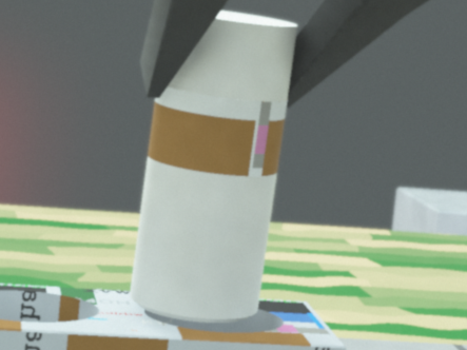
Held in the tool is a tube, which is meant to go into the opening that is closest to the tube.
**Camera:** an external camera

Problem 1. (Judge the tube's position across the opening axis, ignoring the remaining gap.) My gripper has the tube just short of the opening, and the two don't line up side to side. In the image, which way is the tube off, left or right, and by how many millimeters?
Left, 4.1 mm
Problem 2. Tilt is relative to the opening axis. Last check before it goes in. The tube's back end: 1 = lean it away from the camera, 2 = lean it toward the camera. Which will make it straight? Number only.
1
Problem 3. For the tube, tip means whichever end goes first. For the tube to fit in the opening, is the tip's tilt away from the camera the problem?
Yes
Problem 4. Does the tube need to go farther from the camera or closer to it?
Farther from the camera, by 2.2 mm.
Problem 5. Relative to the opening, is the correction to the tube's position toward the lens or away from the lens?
Away from the lens
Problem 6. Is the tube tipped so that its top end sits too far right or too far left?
right
